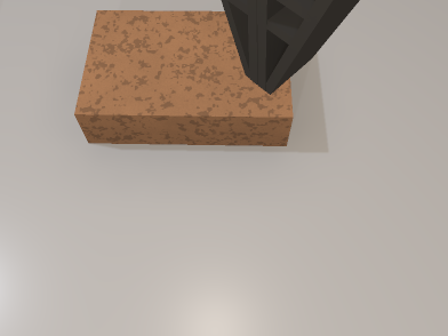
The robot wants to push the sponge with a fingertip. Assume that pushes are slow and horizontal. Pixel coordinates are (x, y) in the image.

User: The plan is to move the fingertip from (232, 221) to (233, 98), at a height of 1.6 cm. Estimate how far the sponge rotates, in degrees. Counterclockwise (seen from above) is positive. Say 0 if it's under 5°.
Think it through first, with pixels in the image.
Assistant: In the image, it goes mostly up.
The center of mass is at (188, 76).
The push's line passes right of the center of mass.
Pushing up, right of the center of mass, turns it counterclockwise.
Answer: 21
